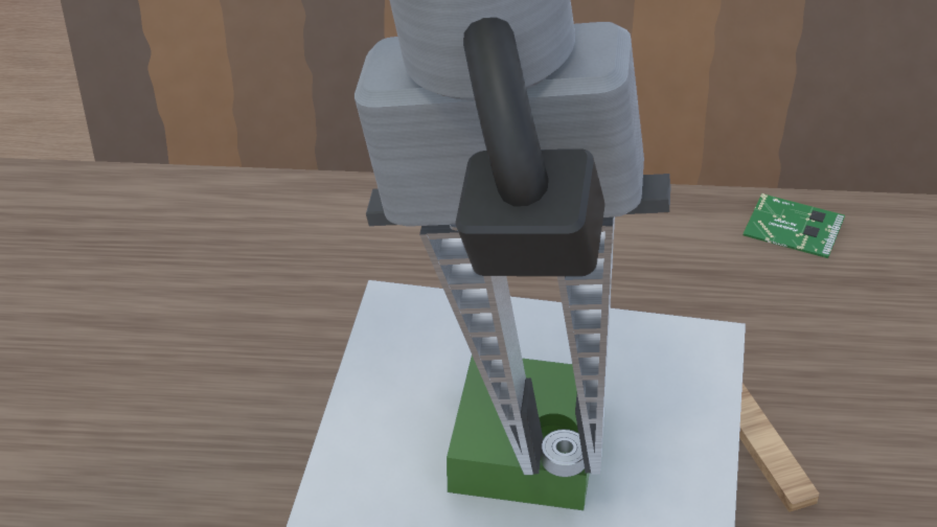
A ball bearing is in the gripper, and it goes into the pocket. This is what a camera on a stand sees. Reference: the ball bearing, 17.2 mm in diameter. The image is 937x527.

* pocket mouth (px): (554, 431)
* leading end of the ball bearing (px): (563, 458)
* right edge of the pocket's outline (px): (578, 432)
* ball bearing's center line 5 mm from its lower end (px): (564, 449)
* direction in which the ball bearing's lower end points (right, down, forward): [0.00, 0.75, 0.67]
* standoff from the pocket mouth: 4.7 mm
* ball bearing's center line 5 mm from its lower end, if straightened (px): (564, 449)
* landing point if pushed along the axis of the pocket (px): (563, 467)
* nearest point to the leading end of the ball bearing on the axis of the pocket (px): (555, 422)
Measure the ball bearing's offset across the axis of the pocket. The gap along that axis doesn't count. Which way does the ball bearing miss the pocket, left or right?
right
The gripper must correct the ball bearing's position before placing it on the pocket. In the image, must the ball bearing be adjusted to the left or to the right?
To the left
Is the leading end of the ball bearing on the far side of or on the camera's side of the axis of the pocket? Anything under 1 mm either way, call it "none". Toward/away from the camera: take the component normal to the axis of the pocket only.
camera's side
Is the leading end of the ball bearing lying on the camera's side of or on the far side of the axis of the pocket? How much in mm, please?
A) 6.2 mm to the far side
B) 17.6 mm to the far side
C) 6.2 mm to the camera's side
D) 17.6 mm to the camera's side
D
